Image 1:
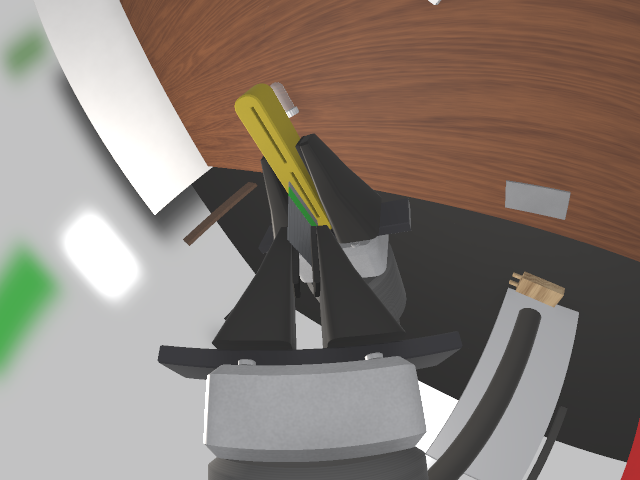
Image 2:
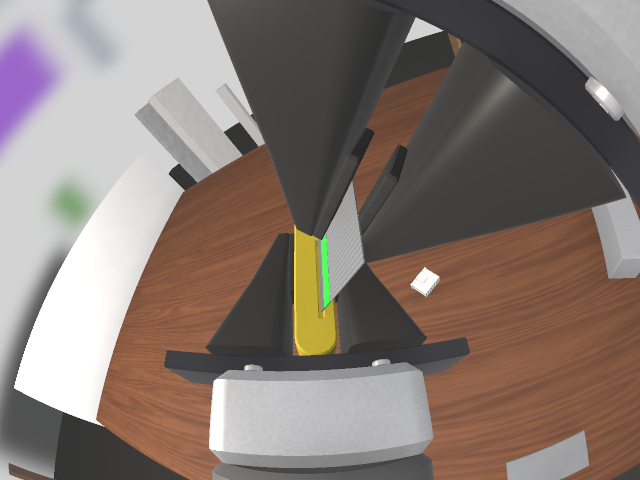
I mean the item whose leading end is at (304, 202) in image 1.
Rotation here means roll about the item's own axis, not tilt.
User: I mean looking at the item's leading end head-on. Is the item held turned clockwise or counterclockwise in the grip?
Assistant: Clockwise
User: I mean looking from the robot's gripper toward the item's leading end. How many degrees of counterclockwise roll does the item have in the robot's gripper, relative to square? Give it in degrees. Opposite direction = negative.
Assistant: 26
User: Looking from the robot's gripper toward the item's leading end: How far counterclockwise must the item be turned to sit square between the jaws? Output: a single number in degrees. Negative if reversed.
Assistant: -26
